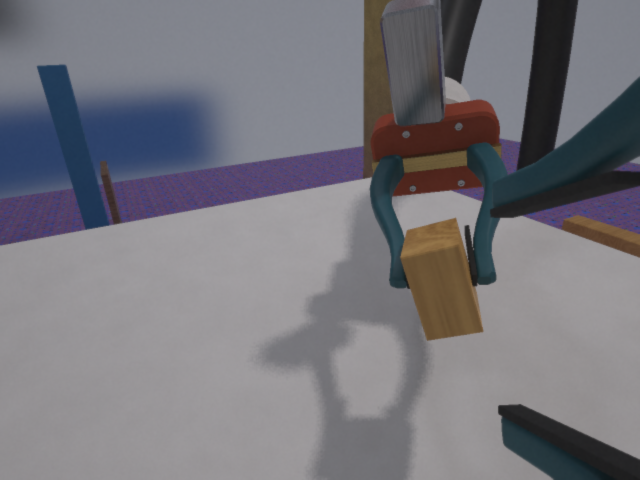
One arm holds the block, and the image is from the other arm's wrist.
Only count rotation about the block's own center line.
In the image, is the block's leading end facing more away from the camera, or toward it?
toward

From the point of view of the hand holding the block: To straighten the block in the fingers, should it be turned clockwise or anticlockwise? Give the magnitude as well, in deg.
anticlockwise, 10.5 degrees

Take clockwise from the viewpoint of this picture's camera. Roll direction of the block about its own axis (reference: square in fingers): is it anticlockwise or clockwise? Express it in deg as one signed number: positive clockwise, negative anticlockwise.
-10.5
